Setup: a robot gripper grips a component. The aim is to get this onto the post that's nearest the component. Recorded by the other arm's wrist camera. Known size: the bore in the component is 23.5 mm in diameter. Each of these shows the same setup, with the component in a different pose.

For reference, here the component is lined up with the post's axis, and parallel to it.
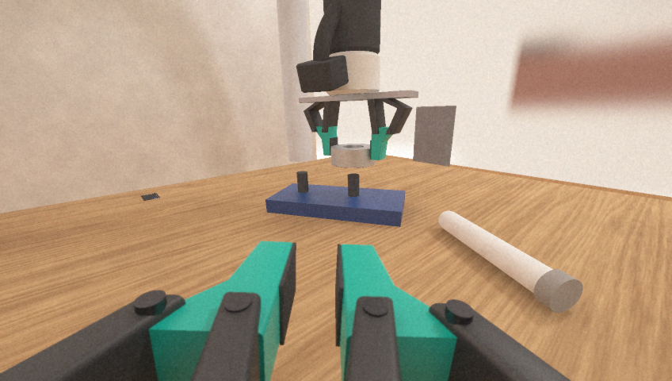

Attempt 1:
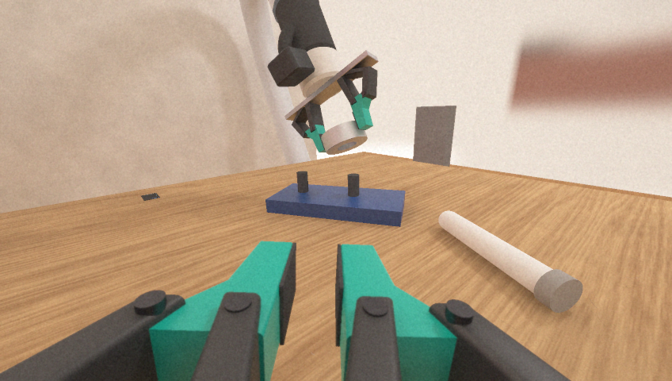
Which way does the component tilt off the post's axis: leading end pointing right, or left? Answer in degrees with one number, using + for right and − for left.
19.1
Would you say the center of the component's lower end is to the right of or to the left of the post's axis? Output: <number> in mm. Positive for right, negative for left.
-6.9
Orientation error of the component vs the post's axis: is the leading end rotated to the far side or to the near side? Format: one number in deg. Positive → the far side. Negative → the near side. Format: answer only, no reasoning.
-22.6

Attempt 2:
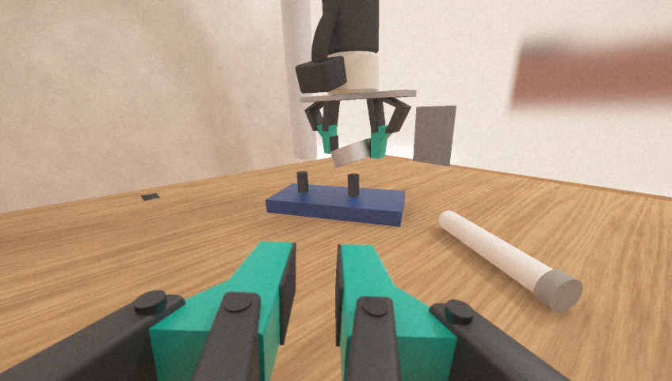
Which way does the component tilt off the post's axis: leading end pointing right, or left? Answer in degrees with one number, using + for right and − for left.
18.4
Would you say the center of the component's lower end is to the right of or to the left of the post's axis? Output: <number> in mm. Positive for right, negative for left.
3.2
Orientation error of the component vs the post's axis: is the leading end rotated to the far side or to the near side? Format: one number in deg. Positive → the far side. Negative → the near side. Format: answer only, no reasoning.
-10.7

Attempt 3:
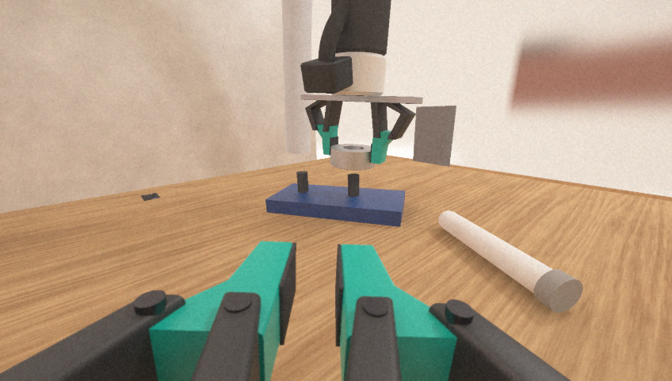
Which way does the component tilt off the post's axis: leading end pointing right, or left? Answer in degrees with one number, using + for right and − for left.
-3.4
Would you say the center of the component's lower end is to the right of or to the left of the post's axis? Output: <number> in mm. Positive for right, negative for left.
-0.8
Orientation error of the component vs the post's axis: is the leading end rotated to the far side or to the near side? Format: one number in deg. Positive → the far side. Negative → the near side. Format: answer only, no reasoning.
2.3

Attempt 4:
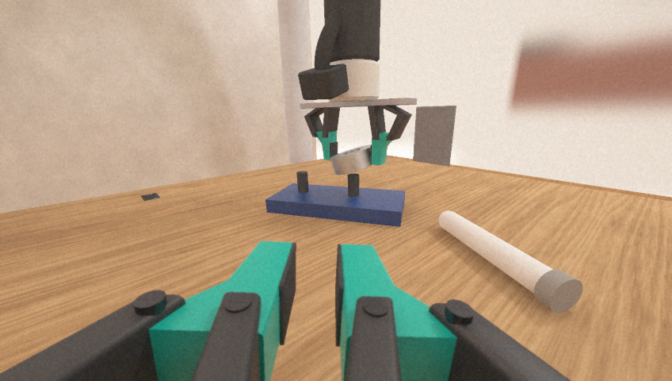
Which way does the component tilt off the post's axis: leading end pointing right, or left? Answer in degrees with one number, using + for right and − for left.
16.5
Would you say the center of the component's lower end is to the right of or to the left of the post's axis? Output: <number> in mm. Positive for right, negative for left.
2.6
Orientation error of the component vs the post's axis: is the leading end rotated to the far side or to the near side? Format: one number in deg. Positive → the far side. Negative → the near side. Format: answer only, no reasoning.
-1.7

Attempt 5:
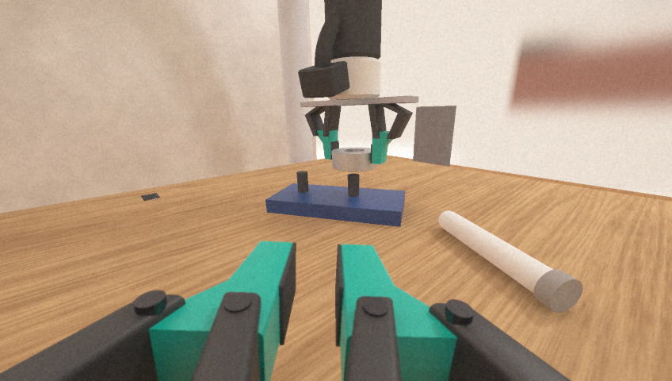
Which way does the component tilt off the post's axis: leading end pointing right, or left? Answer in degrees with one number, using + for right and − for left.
0.0
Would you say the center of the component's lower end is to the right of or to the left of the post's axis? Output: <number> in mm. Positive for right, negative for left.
0.9
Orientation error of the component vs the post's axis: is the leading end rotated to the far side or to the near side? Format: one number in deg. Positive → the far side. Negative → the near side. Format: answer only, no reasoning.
0.0
